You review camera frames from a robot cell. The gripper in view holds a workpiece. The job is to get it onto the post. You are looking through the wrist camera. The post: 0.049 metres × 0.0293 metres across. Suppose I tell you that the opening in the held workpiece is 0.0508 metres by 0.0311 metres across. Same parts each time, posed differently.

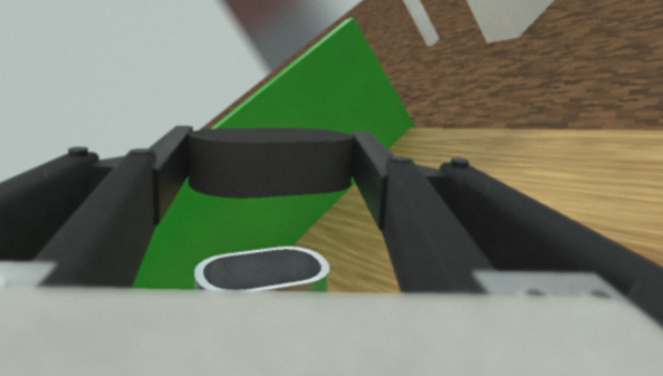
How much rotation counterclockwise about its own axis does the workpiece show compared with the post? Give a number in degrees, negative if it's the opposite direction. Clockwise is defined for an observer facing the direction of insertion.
2

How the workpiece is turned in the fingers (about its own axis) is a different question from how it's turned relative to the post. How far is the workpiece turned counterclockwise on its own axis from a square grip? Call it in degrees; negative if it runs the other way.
21

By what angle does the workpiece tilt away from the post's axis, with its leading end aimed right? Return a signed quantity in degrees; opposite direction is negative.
0

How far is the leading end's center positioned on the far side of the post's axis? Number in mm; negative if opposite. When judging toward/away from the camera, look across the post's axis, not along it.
-6.0
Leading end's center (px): (271, 183)
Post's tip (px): (263, 267)
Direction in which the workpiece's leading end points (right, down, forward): [-0.04, 0.99, 0.13]

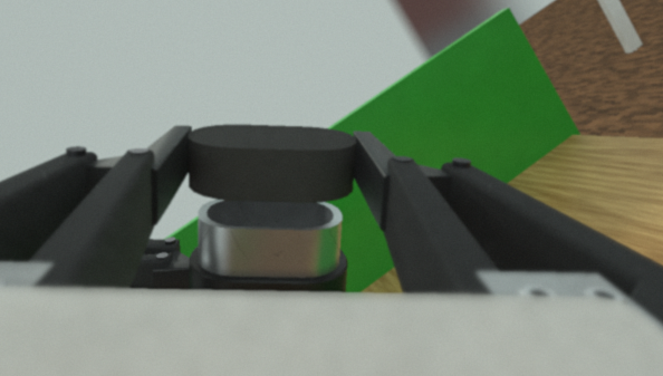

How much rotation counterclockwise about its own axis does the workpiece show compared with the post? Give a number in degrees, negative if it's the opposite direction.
0

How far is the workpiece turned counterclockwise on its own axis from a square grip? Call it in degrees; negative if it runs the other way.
0

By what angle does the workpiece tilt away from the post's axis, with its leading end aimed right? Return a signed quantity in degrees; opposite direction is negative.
0

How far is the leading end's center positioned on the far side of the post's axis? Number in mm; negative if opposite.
0.0
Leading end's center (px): (271, 183)
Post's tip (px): (270, 212)
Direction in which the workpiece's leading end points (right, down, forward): [-0.04, 0.98, 0.22]

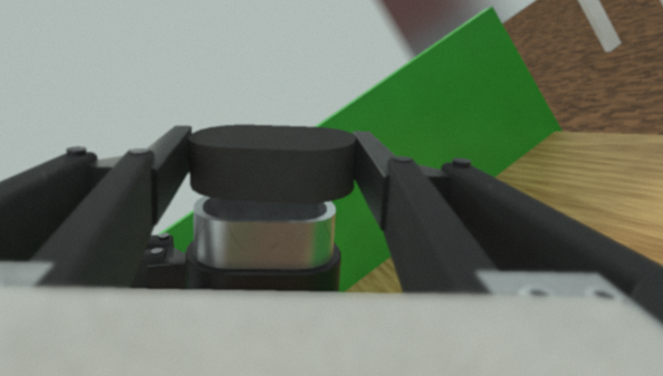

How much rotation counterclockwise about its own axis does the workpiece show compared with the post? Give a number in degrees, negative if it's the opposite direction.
-12

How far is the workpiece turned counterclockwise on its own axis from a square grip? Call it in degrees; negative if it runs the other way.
-10

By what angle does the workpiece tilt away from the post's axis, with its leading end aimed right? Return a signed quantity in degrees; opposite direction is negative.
2

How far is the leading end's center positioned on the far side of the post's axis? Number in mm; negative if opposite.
-3.2
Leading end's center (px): (272, 183)
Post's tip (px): (265, 206)
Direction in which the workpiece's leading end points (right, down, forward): [0.00, 0.98, 0.22]

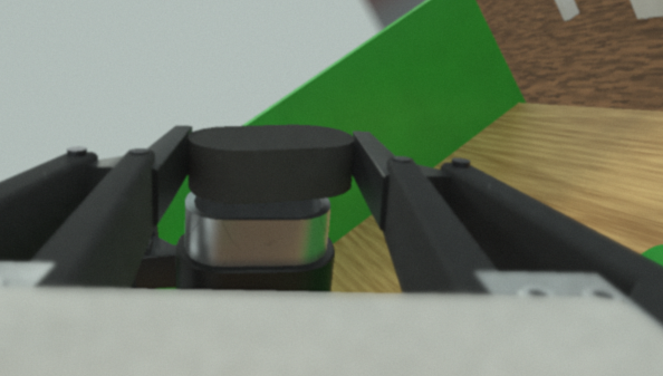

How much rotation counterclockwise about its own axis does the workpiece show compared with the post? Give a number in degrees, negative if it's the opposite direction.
10

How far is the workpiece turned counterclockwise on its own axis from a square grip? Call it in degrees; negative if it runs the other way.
16

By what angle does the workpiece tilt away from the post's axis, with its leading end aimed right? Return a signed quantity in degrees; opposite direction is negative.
1

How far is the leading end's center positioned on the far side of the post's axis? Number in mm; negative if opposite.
0.4
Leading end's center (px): (271, 183)
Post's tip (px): (258, 200)
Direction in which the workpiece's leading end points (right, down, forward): [-0.04, 0.98, 0.22]

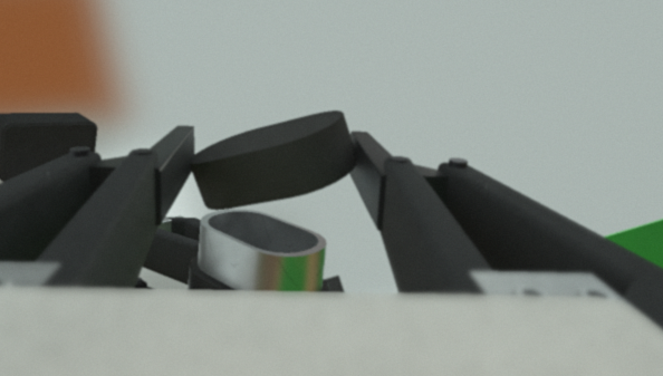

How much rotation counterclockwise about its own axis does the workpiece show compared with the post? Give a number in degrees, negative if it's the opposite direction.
18

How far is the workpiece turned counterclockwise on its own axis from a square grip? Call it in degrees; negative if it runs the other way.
-25

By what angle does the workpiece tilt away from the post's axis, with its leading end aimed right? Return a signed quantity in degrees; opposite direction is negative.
24

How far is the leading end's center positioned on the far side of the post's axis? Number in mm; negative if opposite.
-5.0
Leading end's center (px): (279, 181)
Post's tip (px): (261, 230)
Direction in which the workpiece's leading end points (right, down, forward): [0.31, 0.93, 0.19]

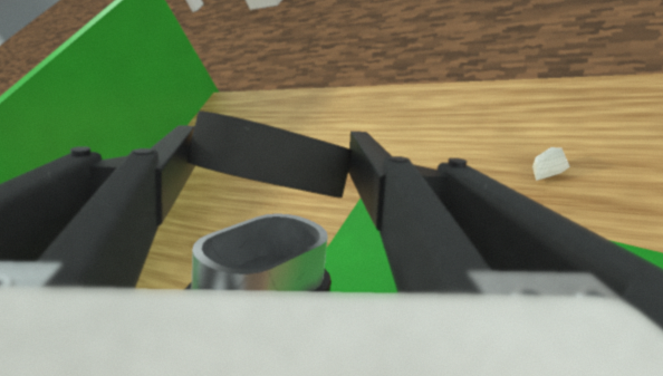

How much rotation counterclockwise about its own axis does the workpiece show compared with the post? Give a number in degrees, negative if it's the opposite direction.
-16

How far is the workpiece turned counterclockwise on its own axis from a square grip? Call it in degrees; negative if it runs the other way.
33

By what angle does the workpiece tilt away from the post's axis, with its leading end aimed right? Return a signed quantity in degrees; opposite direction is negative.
-10

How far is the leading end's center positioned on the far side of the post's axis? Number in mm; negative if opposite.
5.8
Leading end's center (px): (266, 180)
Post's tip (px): (263, 240)
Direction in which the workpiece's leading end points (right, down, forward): [-0.23, 0.97, -0.06]

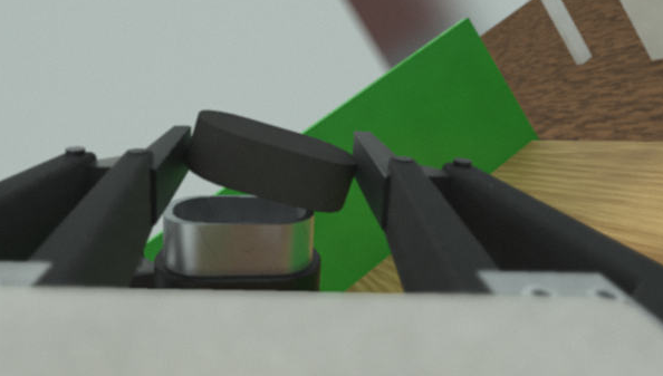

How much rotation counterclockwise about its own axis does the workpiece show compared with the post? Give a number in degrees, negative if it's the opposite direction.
1

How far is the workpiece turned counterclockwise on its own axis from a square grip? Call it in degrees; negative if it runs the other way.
5

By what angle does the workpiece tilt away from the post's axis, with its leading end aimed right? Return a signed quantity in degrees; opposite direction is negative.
-16

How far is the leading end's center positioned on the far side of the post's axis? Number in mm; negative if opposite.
5.6
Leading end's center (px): (265, 182)
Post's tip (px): (239, 208)
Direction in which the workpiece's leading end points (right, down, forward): [-0.30, 0.94, 0.17]
